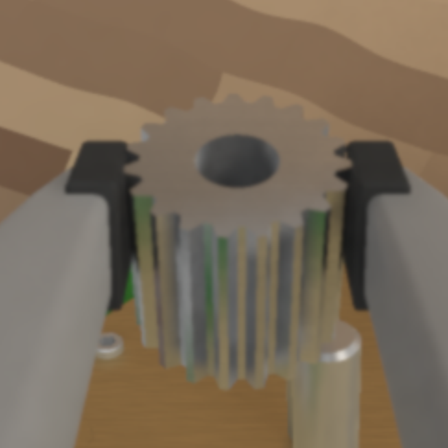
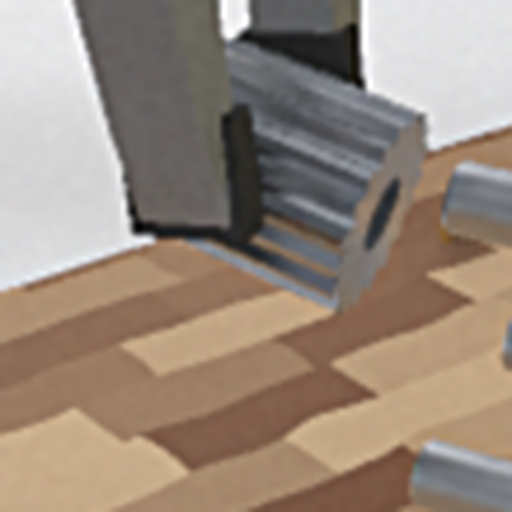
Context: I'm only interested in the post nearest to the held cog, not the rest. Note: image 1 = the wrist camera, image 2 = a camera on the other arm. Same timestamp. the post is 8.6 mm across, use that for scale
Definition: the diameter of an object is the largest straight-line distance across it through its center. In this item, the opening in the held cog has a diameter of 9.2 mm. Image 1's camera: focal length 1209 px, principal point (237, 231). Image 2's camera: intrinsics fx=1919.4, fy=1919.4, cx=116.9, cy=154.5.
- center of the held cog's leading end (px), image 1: (237, 312)
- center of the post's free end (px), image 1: (326, 335)
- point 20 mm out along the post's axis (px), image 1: (327, 198)
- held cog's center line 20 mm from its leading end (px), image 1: (237, 187)
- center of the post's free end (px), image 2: (451, 196)
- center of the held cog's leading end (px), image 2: (382, 214)
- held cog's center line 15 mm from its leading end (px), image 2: (265, 163)
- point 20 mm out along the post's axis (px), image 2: (292, 158)
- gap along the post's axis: 4.7 mm
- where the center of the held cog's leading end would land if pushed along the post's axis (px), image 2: (421, 224)
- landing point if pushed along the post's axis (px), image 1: (238, 342)
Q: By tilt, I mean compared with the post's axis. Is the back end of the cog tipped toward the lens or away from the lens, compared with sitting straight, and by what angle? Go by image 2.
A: Toward the lens, 2°
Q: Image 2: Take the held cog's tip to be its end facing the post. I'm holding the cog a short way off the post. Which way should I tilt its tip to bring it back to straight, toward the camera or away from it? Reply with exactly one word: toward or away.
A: toward
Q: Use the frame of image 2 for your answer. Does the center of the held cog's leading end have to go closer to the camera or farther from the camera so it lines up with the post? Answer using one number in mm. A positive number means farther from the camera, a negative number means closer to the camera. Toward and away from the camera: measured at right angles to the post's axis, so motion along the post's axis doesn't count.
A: 10.2
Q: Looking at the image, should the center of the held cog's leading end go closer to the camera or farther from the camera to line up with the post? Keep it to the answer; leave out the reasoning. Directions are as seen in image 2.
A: farther
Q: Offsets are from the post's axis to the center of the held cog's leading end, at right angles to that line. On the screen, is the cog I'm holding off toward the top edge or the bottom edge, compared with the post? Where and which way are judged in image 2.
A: bottom
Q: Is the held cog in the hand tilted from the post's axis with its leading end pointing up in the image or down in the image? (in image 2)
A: down
